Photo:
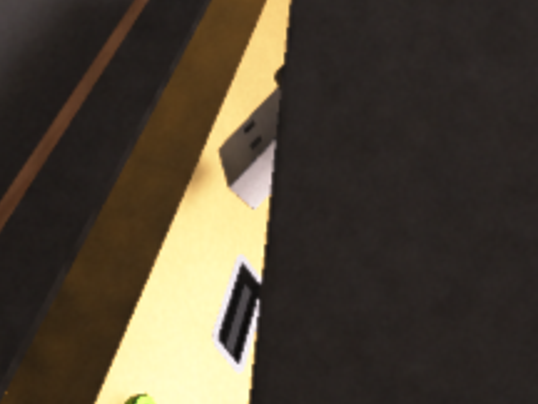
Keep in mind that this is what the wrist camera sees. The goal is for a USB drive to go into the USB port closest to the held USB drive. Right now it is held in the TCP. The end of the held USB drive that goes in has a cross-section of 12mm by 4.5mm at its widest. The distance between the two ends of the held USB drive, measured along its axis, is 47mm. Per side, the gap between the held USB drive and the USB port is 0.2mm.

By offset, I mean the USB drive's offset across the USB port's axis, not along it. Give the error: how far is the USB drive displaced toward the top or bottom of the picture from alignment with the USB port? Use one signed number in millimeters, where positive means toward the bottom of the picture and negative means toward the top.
-15.1 mm
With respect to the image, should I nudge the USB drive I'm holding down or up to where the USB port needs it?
down
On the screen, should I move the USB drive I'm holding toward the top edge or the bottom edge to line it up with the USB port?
bottom
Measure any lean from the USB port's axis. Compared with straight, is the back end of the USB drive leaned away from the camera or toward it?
Away from the camera
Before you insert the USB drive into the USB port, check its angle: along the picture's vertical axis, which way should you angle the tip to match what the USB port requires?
Up
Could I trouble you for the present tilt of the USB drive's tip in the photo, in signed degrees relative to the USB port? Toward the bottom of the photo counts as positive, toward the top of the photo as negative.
+27°
